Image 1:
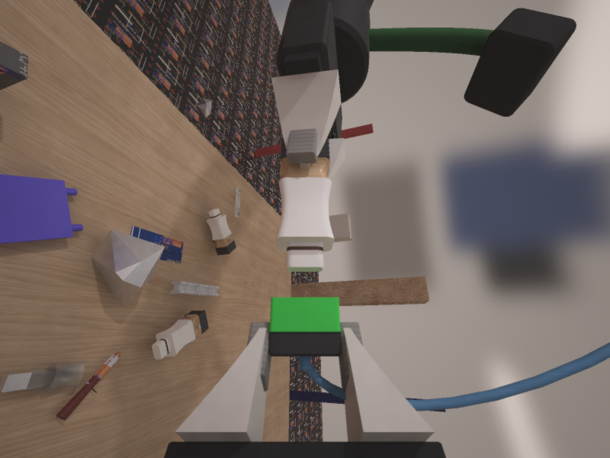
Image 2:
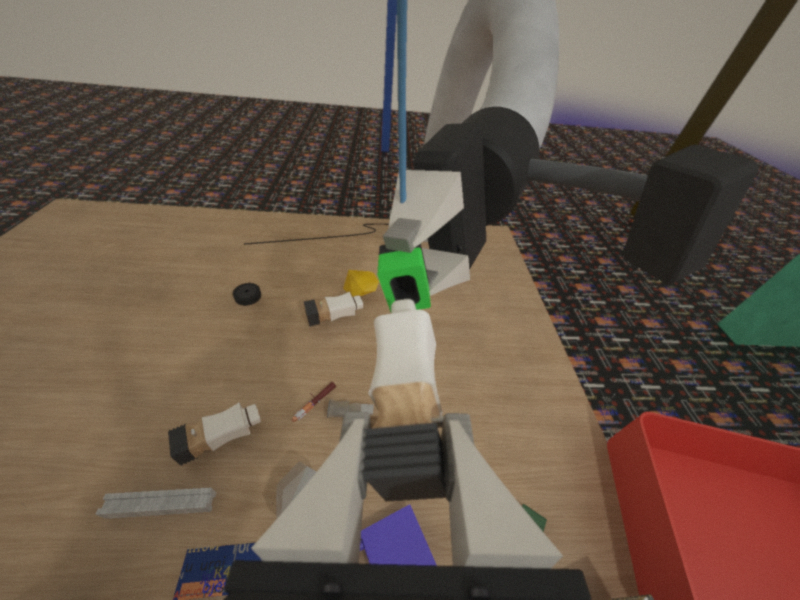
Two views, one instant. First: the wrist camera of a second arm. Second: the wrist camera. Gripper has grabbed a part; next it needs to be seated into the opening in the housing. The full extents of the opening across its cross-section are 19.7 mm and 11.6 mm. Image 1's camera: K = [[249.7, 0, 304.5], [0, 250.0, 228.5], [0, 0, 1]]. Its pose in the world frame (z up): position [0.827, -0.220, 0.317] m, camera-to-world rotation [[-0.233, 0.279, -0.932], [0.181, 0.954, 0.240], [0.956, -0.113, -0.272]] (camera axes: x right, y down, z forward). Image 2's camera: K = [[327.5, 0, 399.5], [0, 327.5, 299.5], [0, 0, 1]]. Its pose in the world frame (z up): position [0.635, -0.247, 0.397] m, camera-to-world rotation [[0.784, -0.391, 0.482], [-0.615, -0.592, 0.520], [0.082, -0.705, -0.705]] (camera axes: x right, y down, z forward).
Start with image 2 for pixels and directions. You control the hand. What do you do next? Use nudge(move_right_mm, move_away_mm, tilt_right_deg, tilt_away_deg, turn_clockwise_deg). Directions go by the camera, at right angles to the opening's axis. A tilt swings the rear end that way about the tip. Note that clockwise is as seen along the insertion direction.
nudge(0.0, 0.0, 0, 0, 0)
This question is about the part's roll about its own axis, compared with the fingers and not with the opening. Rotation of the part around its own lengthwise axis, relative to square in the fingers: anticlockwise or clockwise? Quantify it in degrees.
anticlockwise, 12°
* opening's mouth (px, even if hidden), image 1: (305, 300)
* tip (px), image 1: (305, 269)
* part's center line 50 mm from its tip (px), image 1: (305, 186)
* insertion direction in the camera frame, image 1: [0.00, 0.92, -0.38]
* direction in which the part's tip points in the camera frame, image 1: [0.00, 0.92, -0.39]
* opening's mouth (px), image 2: (405, 291)
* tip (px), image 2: (405, 312)
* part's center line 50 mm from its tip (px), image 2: (407, 409)
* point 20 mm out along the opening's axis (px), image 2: (405, 319)
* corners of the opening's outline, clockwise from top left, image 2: (390, 279), (412, 275), (419, 302), (398, 305)
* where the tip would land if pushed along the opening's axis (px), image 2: (405, 291)
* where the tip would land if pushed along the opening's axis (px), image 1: (305, 300)
